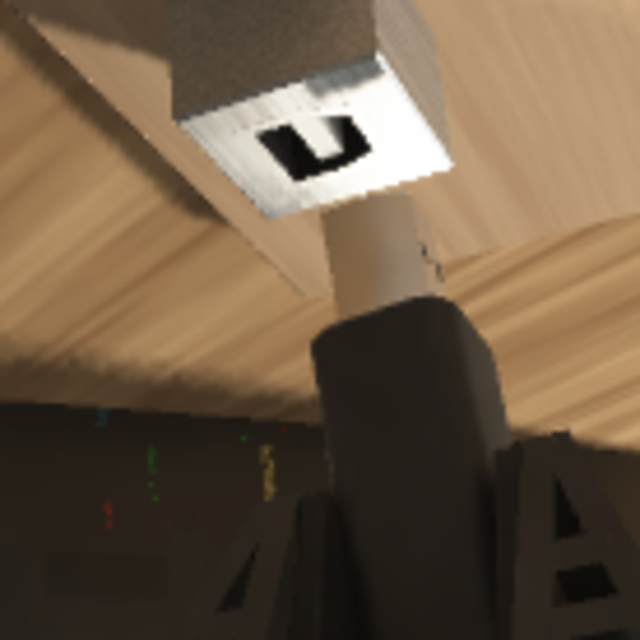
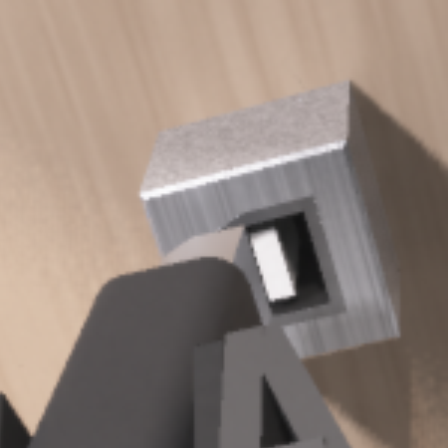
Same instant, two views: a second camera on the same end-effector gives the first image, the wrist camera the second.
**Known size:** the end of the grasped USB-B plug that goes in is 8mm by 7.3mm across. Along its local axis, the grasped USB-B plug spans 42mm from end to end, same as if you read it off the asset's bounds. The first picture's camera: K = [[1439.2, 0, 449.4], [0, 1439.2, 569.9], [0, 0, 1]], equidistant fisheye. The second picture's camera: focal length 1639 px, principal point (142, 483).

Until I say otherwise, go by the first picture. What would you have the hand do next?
Tilt the grasped USB-B plug's rear end 4° left, pivoting on its tip. Shift the grasped USB-B plug 0.4 cm left and 0.2 cm to the near side. Then push it straight in.
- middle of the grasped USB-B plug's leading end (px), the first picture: (378, 218)
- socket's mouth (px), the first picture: (318, 145)
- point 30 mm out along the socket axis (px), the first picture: (352, 478)
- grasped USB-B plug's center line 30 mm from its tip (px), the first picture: (444, 557)
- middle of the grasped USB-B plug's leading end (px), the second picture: (215, 278)
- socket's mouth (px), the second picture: (271, 268)
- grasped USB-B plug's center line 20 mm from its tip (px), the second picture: (173, 403)
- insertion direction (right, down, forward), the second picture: [0.12, -0.54, 0.83]
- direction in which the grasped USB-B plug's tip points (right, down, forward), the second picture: [0.18, -0.55, 0.82]
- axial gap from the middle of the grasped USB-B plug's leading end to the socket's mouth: 0.7 cm
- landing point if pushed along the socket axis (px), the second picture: (221, 244)
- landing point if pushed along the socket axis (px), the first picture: (370, 152)
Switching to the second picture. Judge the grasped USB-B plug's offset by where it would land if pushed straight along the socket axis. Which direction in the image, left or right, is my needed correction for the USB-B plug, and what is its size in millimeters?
Right, 4 mm
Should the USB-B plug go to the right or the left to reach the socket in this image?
The right
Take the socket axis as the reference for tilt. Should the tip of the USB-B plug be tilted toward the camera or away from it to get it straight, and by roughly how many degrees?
Away from the camera, 2°
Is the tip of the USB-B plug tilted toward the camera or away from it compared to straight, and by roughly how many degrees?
Toward the camera, 2°
